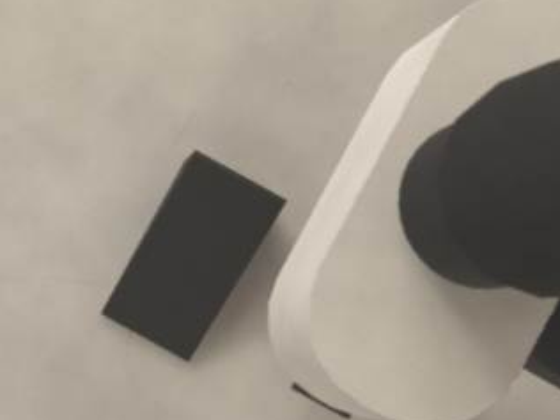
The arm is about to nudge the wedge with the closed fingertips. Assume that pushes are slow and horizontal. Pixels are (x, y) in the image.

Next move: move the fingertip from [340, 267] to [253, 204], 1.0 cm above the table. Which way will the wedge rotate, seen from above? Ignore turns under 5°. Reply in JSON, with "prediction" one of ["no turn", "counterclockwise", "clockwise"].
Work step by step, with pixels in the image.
In the image, it goes mostly left.
The center of mass is at [201, 237].
The push's line passes above the center of mass.
Pushing left, above the center of mass, turns it counterclockwise.
Answer: {"prediction": "counterclockwise"}
